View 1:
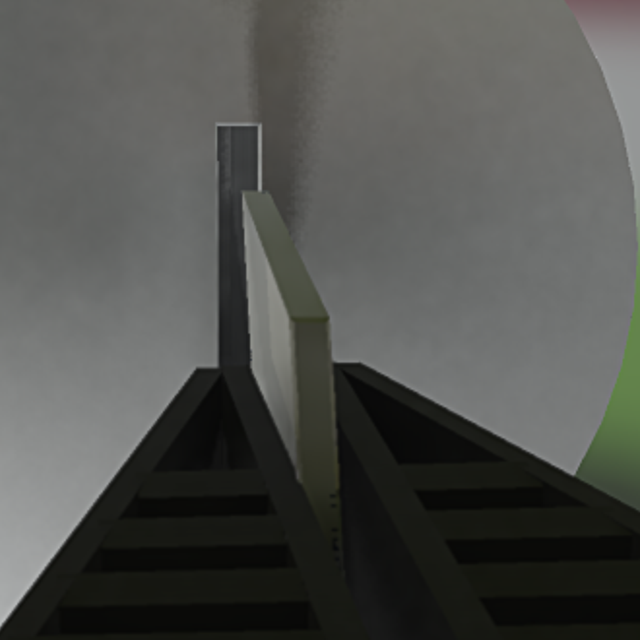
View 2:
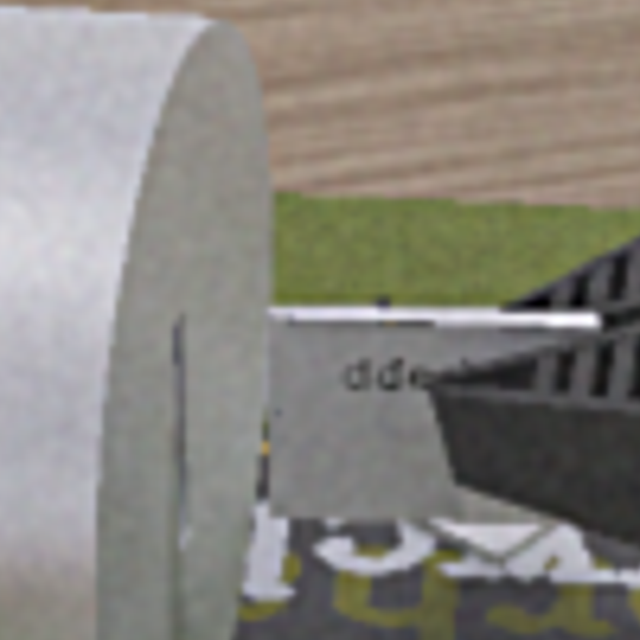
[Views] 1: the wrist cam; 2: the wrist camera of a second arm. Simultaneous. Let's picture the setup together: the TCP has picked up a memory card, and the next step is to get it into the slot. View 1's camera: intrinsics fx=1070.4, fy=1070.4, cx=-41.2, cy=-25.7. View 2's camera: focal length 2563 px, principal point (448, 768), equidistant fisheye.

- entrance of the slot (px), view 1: (238, 266)
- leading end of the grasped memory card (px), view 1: (262, 335)
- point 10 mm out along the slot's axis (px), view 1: (263, 301)
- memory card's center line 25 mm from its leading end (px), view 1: (304, 480)
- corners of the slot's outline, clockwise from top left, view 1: (218, 126), (258, 126), (259, 407), (218, 406)
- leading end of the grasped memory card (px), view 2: (268, 415)
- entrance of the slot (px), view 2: (181, 433)
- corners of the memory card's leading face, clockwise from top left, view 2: (266, 306), (270, 506), (269, 518), (265, 317)
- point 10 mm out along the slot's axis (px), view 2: (279, 442)
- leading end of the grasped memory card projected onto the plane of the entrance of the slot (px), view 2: (180, 407)
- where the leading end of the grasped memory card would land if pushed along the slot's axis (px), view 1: (240, 301)
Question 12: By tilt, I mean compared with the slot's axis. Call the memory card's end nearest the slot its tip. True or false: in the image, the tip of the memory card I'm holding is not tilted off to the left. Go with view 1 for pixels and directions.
True
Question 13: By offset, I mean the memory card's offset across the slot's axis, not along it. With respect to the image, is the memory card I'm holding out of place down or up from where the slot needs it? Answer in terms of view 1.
down
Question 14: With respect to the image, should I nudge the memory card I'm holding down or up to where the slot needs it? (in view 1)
up
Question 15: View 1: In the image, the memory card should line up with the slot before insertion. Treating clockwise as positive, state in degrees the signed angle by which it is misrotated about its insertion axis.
-3°
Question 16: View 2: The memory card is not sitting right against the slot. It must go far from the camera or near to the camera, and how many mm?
Far from the camera, by 1.8 mm.
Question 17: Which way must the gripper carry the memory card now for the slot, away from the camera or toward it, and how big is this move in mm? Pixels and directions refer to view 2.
Away from the camera, 1.8 mm.
